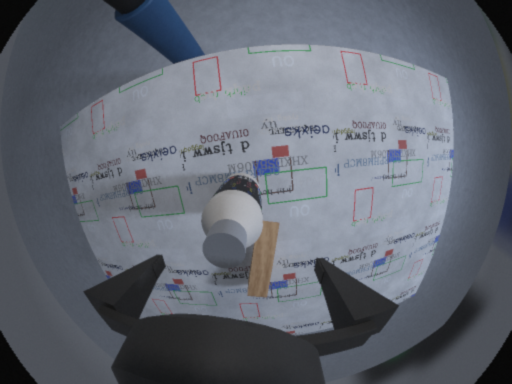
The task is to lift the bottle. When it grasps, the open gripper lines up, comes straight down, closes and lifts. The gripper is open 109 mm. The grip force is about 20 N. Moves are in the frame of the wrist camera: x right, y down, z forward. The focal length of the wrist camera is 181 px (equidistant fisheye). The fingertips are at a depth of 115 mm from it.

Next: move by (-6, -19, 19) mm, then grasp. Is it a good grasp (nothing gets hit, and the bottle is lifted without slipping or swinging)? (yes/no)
yes
